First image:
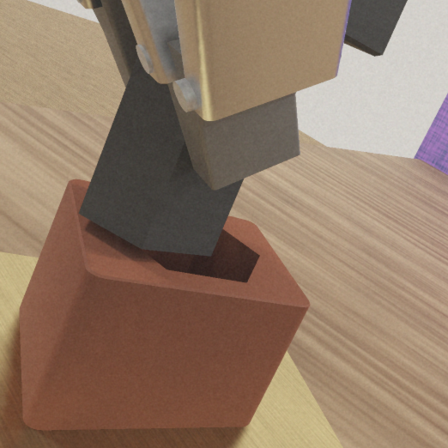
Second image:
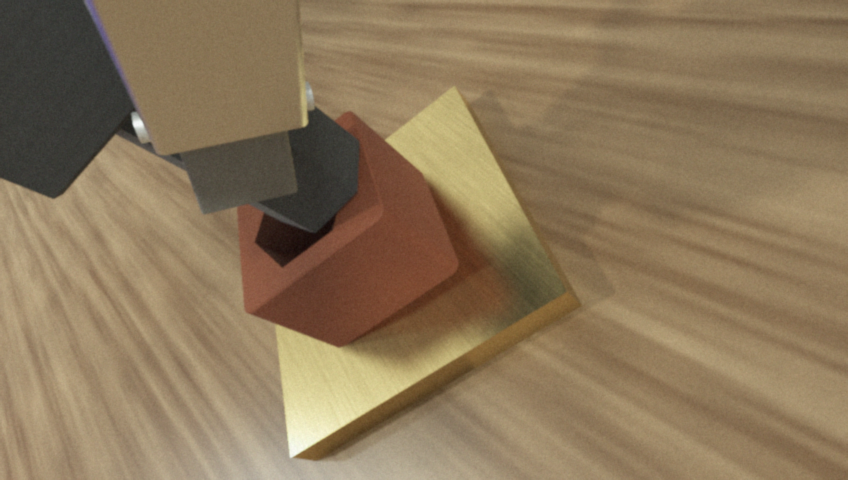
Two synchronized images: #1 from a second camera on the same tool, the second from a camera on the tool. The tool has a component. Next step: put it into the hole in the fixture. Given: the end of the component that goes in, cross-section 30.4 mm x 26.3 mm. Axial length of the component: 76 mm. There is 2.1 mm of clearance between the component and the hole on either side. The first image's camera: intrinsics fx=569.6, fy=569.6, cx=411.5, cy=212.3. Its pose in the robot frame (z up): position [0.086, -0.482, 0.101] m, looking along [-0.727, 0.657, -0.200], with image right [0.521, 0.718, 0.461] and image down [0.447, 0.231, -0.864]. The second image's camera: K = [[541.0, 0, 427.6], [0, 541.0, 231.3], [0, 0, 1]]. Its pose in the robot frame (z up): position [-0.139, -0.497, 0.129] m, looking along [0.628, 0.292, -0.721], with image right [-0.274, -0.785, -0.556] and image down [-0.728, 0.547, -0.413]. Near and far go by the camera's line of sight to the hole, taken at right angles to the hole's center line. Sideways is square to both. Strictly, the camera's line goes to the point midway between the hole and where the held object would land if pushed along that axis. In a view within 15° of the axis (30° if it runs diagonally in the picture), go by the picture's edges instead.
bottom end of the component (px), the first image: (152, 224)
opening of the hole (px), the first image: (191, 241)
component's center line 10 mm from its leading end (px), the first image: (169, 182)
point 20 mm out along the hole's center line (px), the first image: (225, 164)
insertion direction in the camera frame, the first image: [-0.46, 0.86, 0.20]
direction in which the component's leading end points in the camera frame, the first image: [-0.43, 0.89, 0.16]
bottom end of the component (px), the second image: (319, 181)
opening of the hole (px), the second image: (299, 207)
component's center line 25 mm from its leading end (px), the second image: (243, 132)
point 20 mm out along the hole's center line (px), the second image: (239, 170)
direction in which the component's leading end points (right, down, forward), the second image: [0.54, 0.38, 0.75]
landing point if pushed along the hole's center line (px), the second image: (325, 186)
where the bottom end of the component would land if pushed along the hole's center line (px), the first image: (148, 233)
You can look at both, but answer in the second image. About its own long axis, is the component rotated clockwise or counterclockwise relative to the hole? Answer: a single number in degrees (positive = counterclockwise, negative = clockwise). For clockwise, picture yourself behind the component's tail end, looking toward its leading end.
+11
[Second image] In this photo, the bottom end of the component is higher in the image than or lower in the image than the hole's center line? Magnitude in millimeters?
8.5 mm higher
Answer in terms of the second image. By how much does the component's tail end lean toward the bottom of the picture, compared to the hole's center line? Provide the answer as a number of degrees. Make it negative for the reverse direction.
+1
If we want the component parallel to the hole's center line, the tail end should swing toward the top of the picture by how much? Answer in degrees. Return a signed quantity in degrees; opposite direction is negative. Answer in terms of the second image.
+1
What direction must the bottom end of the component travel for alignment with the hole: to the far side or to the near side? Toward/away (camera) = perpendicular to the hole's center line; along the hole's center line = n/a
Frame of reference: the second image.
far side
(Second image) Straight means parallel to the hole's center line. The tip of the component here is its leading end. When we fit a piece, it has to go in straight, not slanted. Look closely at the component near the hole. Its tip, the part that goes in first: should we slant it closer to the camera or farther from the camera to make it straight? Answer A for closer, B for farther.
A
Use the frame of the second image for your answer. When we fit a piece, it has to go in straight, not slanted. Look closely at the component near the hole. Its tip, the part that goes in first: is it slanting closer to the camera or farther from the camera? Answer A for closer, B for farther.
B
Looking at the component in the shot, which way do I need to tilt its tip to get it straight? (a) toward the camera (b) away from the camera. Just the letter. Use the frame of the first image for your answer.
b
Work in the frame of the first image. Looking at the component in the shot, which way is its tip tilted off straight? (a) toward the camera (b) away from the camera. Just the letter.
a
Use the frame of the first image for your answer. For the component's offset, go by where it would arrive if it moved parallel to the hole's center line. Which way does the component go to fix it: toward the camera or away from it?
Away from the camera, 3.8 mm.
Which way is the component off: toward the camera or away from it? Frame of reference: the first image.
Toward the camera, 3.8 mm.
